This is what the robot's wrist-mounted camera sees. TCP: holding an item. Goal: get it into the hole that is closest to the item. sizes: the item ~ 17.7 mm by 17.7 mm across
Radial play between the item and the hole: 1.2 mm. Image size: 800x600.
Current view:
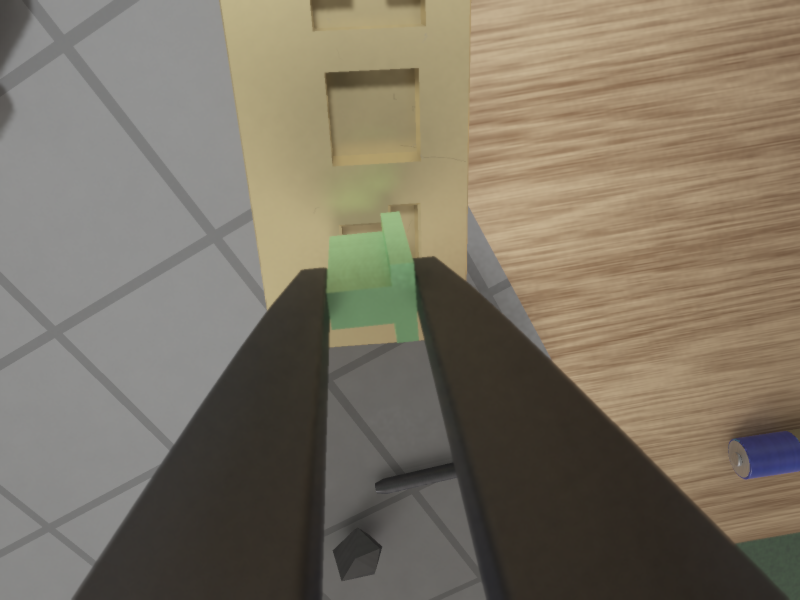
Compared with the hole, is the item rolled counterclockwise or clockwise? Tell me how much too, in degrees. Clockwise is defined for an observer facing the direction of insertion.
Counterclockwise, 2°
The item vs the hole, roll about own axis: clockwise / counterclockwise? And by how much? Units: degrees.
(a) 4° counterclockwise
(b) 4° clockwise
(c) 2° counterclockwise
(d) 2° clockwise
c
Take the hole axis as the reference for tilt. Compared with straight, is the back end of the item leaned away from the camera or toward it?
Toward the camera
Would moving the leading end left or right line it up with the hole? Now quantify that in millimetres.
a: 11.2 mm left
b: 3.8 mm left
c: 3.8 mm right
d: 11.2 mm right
c
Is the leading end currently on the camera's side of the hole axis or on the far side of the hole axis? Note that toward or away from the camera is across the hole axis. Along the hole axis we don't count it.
Camera's side
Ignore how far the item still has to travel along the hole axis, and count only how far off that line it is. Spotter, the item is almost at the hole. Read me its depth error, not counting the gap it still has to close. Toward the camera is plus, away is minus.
+3.2 mm
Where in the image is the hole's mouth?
(381, 244)
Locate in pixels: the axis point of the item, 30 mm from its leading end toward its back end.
(372, 300)
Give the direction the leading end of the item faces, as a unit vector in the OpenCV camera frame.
[-0.09, -0.43, 0.90]
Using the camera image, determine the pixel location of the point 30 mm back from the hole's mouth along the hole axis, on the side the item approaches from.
(389, 295)
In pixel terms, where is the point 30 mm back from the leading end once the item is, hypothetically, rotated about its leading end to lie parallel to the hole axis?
(372, 304)
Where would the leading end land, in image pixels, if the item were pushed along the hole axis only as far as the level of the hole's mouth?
(365, 235)
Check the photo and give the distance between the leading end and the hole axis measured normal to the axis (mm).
5.0 mm
